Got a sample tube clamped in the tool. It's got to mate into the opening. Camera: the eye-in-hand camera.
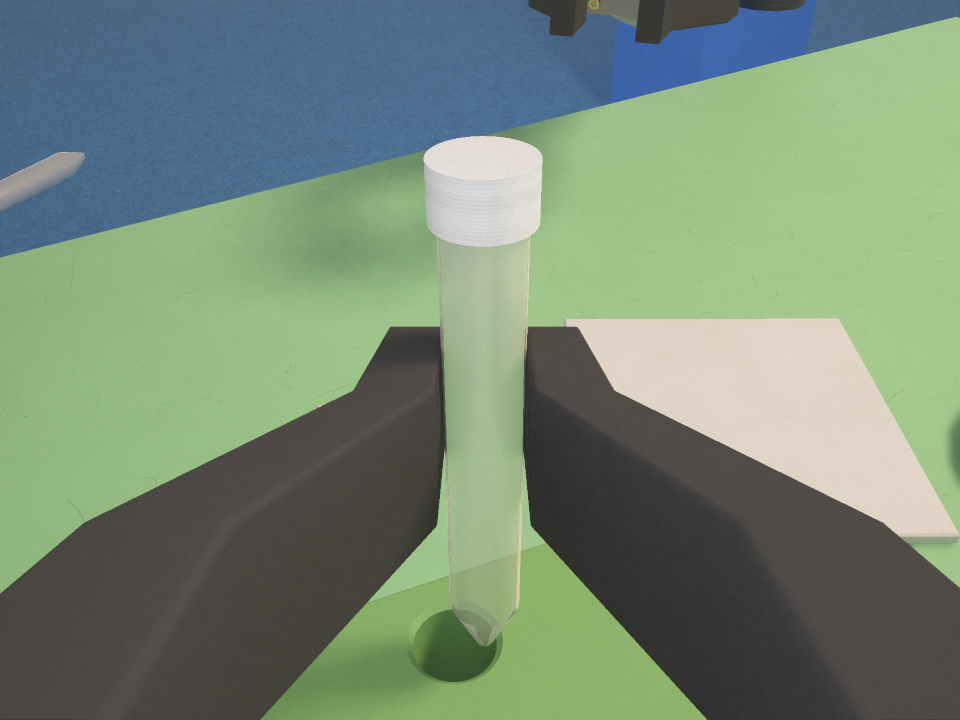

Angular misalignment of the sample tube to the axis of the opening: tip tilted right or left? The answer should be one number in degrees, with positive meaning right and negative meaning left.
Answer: 0
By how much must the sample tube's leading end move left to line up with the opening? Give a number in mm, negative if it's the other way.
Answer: 5.5
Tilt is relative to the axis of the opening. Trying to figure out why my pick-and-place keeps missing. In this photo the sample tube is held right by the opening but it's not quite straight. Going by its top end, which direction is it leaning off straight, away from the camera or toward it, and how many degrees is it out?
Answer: Away from the camera, 4°
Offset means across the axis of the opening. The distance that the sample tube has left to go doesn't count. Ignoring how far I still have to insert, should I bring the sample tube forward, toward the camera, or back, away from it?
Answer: I should bring it back.
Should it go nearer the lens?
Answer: No
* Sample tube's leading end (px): (484, 639)
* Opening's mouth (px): (454, 640)
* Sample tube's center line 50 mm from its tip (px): (484, 423)
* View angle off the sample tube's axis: 38 deg
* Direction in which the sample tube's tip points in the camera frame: [0.00, 0.82, 0.57]
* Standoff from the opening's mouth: 4.0 mm
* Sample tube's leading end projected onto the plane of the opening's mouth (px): (484, 652)
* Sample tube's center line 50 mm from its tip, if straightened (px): (484, 436)
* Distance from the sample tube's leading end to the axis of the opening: 6.1 mm
